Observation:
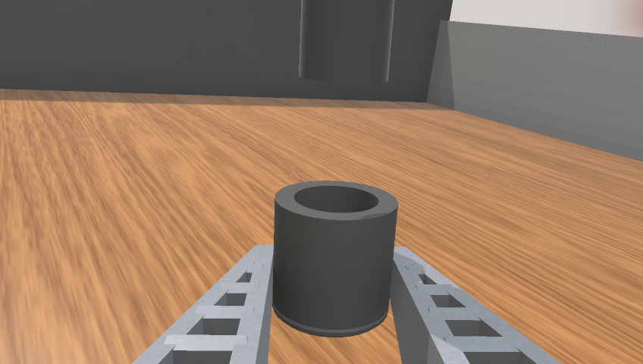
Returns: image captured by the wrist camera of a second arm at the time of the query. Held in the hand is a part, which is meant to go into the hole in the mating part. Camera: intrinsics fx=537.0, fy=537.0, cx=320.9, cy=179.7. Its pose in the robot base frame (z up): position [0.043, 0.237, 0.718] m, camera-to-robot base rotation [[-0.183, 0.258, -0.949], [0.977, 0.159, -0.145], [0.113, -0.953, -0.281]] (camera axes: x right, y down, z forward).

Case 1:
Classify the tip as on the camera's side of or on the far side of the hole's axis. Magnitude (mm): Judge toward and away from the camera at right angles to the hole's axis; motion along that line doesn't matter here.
0.1 mm to the camera's side
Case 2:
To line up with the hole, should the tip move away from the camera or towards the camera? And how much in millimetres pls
0.1 mm away
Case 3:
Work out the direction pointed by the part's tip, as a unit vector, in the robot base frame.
[-0.01, 0.07, -1.00]
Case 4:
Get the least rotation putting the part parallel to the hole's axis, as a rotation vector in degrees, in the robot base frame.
[0, 0, 0]
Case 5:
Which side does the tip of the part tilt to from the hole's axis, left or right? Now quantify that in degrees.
0°
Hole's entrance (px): (336, 198)
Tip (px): (343, 77)
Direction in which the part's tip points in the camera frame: [-0.05, 0.96, 0.28]
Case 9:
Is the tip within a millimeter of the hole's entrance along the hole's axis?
No
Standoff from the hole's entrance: 24.5 mm
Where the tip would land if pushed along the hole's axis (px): (336, 198)
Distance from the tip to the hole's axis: 0.1 mm
